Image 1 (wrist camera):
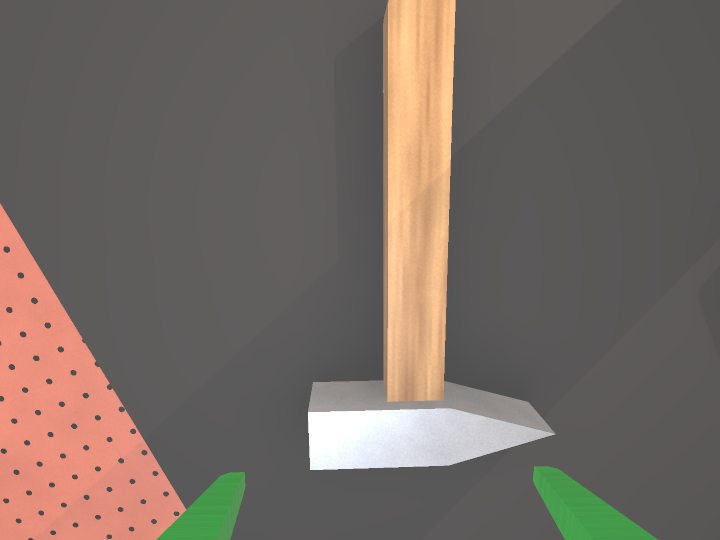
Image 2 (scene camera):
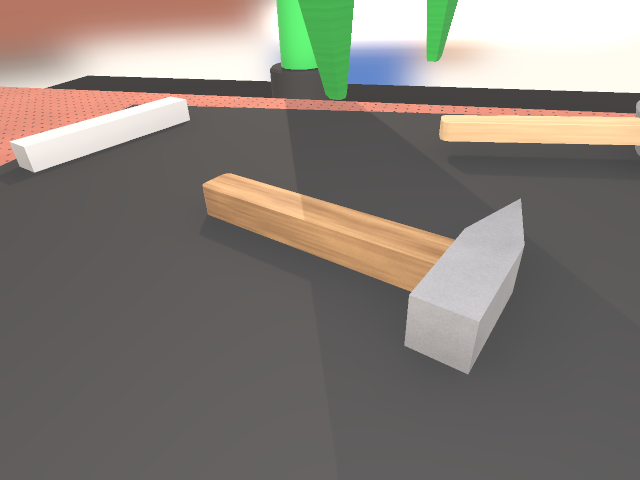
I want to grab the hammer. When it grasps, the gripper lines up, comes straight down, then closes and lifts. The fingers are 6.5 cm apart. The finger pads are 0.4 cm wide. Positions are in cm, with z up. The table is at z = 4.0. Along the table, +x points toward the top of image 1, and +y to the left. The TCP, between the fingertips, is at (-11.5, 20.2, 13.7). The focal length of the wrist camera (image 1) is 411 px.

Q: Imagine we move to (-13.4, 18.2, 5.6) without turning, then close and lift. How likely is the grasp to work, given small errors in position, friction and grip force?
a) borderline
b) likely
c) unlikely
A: b
